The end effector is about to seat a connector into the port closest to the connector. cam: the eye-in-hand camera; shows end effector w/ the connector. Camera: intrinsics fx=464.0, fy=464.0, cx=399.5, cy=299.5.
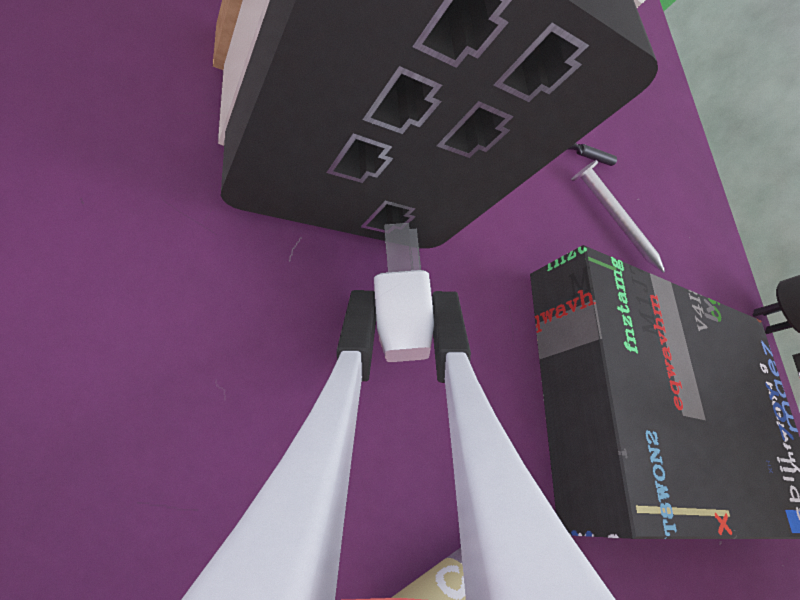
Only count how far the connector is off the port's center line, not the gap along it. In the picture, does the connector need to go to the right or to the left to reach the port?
It needs to go to the left.

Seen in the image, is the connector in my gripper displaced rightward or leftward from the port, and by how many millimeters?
Rightward, 2 mm

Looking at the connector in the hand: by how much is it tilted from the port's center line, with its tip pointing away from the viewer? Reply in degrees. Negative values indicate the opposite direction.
0

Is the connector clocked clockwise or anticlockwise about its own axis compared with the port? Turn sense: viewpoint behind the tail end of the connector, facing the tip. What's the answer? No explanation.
anticlockwise

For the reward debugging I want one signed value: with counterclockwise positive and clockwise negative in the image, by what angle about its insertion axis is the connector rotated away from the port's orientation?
32°

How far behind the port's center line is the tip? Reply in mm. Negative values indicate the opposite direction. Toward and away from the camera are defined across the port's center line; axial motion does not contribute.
3

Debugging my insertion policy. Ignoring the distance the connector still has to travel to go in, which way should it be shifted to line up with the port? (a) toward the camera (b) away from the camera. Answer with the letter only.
a

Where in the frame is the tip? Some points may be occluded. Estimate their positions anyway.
(396, 233)

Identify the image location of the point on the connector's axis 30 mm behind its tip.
(406, 336)

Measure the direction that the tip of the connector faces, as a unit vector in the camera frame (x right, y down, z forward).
[-0.08, -0.93, 0.36]

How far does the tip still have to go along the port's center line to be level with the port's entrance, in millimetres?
3 mm

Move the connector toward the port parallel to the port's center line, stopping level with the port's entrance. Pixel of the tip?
(395, 223)
